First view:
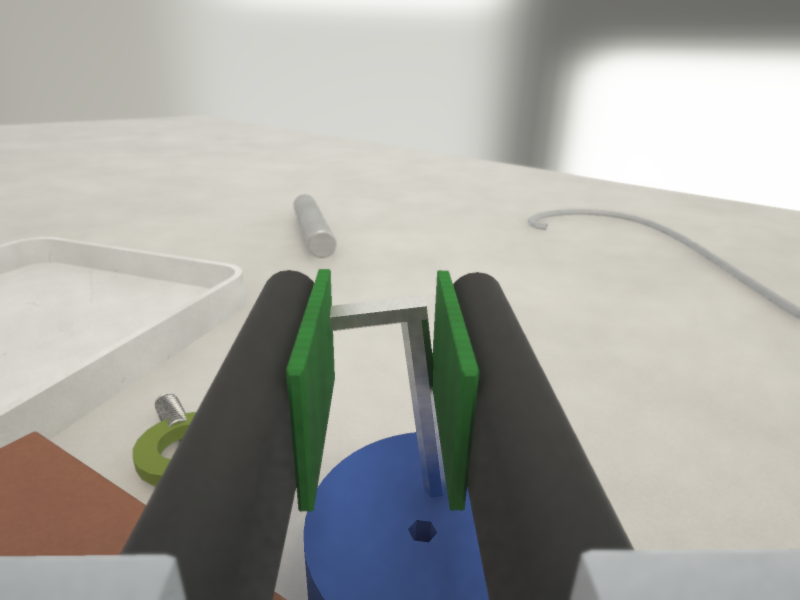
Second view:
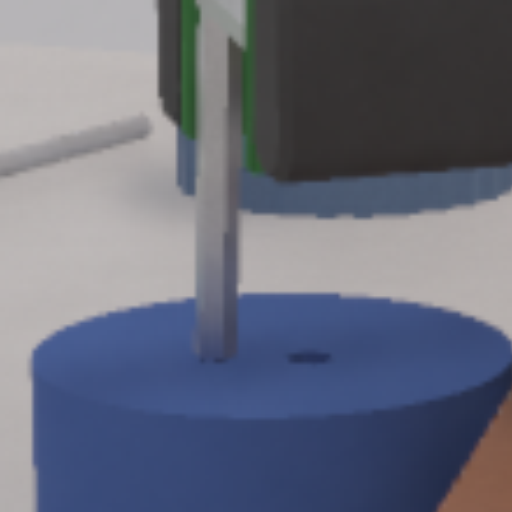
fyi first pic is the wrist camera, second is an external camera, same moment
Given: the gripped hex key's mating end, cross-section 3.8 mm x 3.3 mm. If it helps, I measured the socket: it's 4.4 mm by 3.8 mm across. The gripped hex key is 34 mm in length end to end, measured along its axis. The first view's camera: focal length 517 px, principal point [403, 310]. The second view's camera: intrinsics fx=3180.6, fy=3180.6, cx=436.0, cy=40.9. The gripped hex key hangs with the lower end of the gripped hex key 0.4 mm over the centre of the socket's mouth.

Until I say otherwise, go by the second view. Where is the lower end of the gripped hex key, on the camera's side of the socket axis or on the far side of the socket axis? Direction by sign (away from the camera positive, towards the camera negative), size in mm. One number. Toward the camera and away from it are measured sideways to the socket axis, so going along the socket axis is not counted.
0.0

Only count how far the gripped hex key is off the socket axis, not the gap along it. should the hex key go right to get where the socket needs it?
yes

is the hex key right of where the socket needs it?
no

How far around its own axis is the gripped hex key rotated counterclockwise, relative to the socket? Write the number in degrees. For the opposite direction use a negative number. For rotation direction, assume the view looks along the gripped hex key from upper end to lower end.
+8

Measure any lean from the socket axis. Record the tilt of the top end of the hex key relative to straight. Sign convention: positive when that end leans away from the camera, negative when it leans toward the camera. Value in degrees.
-8°

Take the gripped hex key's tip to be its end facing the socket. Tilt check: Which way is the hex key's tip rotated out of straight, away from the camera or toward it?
The tip is rotated 8° away from the camera.

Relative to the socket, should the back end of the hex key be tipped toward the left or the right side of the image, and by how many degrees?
Toward the left side, 2 degrees

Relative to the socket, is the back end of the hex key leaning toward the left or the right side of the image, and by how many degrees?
Toward the right side, 2 degrees
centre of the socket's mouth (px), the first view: [422, 530]
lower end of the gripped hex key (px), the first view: [436, 490]
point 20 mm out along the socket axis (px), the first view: [428, 419]
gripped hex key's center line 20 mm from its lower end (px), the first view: [422, 384]
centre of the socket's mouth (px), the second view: [310, 357]
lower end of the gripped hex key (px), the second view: [215, 355]
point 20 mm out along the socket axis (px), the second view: [307, 128]
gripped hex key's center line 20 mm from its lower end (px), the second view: [219, 134]
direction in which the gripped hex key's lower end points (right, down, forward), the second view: [-0.04, 0.95, 0.30]
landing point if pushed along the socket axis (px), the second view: [215, 359]
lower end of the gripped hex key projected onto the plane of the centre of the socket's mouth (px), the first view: [436, 492]
